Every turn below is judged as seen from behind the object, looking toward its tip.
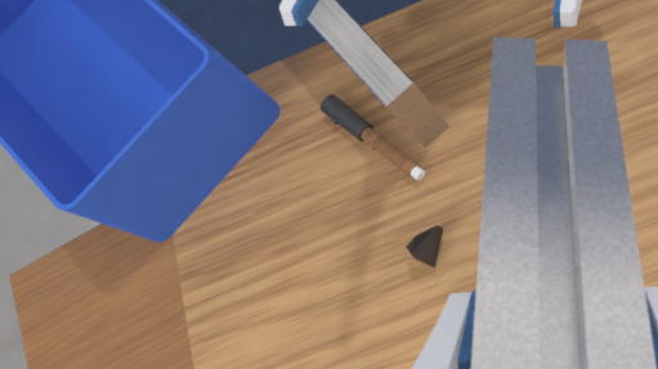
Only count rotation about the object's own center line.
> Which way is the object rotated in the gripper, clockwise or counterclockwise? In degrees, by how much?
Clockwise, 5 deg
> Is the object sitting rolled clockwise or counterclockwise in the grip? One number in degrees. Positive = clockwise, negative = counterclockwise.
5
